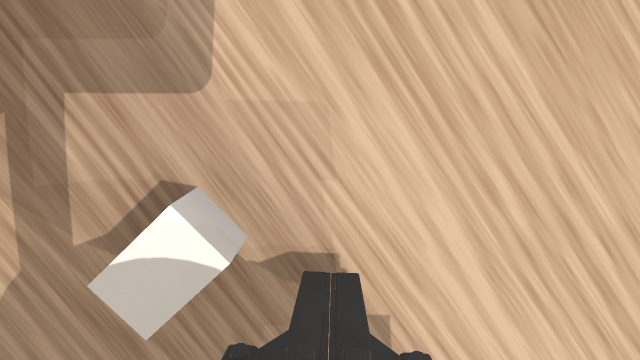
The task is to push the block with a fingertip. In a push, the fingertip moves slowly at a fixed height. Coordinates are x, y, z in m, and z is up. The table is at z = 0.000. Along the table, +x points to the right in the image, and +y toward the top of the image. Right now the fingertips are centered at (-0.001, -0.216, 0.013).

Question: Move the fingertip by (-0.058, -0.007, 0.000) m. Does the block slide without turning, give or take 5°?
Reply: No.

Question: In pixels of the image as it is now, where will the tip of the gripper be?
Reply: (160, 311)

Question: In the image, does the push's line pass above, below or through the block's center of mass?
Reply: Below it

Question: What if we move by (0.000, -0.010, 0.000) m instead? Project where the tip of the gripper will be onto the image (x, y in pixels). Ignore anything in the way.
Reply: (330, 322)
